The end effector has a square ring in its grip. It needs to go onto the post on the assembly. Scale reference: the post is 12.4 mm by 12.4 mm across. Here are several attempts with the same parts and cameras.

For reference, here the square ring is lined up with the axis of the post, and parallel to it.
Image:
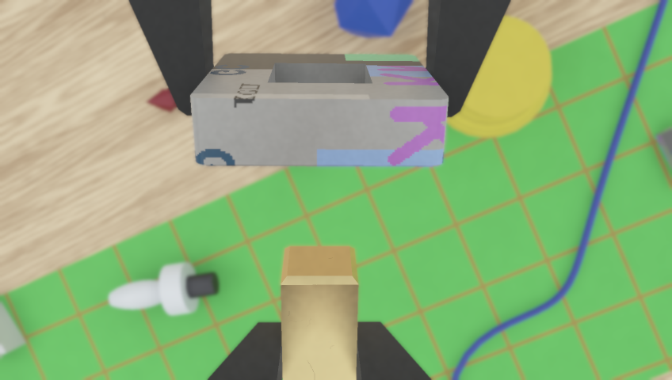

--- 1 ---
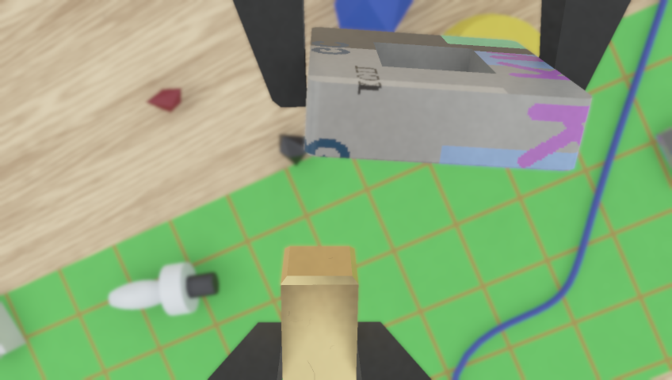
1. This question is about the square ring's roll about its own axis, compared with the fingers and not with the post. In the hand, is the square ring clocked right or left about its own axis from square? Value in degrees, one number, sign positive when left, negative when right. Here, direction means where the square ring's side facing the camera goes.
0

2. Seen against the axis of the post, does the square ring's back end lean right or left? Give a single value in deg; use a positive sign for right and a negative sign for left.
+4
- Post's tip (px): (319, 260)

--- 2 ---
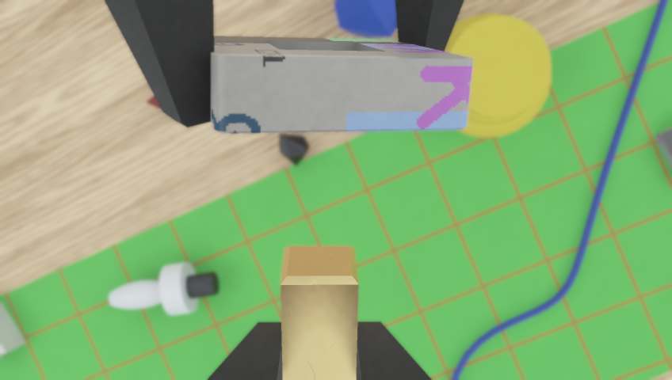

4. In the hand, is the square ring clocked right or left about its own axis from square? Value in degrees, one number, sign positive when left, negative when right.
+25

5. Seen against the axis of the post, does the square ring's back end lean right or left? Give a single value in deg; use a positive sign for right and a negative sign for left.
+2
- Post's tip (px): (319, 260)

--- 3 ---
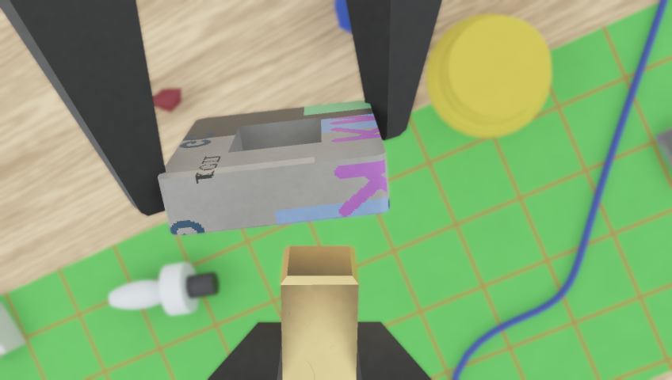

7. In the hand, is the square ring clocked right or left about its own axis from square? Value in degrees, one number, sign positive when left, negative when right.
+32

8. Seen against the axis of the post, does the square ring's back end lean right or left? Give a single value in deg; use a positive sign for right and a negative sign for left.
-7
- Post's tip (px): (319, 260)

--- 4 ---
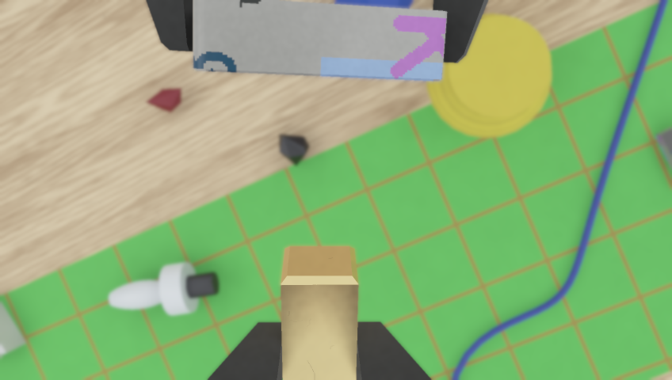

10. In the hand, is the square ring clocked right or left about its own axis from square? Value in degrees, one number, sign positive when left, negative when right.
-26

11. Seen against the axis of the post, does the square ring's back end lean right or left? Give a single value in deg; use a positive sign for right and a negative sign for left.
+2
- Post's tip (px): (319, 260)
